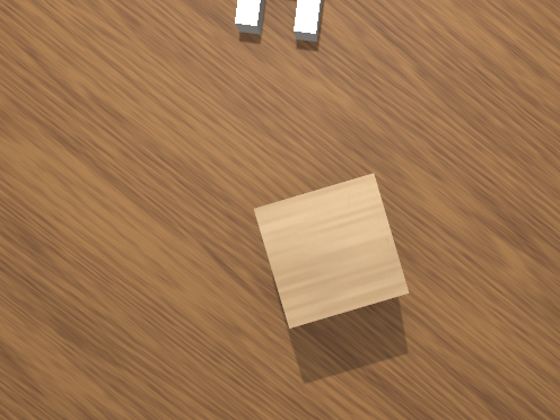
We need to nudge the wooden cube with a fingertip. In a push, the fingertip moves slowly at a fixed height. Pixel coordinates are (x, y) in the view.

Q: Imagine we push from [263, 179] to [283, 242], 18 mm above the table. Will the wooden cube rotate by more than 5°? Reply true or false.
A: true
